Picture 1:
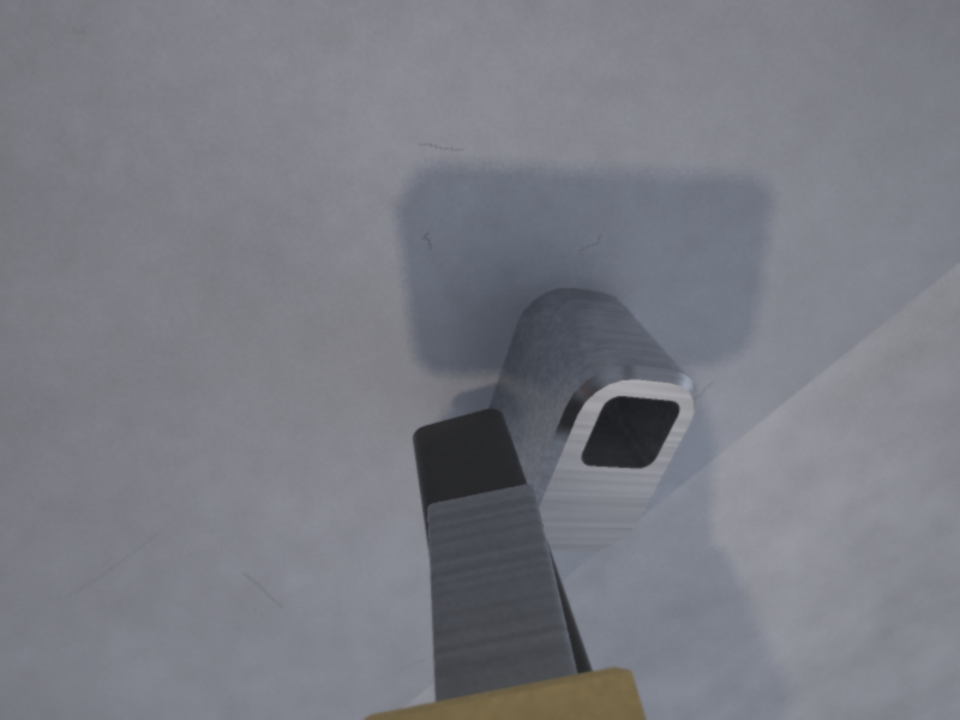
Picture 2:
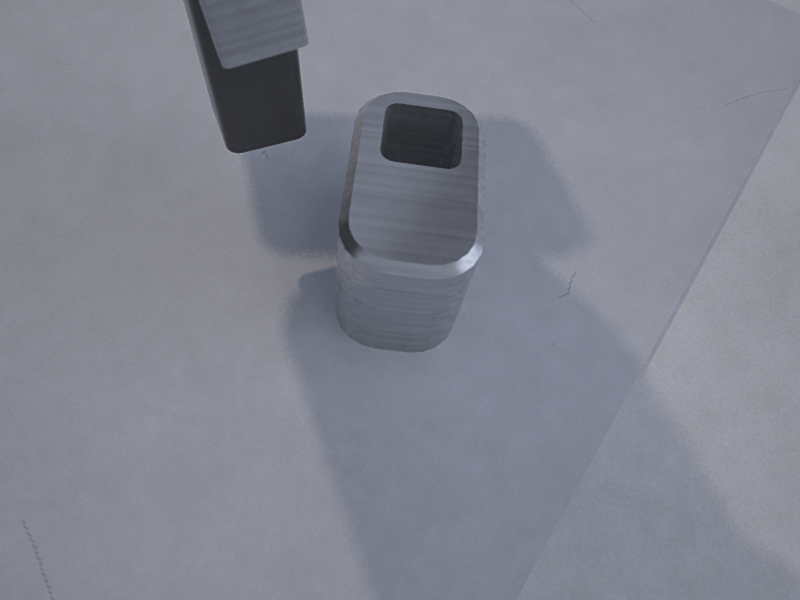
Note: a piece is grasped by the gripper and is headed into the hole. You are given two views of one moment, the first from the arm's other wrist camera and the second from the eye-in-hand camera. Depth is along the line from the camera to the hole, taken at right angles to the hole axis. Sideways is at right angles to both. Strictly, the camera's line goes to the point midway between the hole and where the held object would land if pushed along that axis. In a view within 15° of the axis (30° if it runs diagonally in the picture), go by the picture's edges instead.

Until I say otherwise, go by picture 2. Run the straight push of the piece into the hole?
No. Swing the piece's back end 3° right, pivoting on its leading end. Twist it 26° clockwise, as seen from its back end. Shift the piece 31.3 mm right and 1.2 mm to the far side. Then guide it straight in.
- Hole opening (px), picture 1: (630, 434)
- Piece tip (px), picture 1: (465, 452)
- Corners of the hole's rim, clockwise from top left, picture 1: (607, 394), (685, 401), (650, 469), (576, 465)
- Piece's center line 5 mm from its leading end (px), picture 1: (470, 473)
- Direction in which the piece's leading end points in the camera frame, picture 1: [-0.18, -0.53, 0.83]
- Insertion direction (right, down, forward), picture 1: [-0.23, -0.53, 0.81]
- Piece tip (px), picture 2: (259, 117)
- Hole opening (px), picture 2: (422, 135)
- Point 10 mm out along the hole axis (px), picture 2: (430, 95)
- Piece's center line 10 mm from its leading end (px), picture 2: (250, 74)
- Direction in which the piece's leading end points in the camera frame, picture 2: [-0.05, 0.51, 0.86]
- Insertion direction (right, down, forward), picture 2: [-0.11, 0.50, 0.86]
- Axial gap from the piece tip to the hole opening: 2.8 mm
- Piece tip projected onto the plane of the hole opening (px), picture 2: (260, 128)
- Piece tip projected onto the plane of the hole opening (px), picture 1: (461, 441)
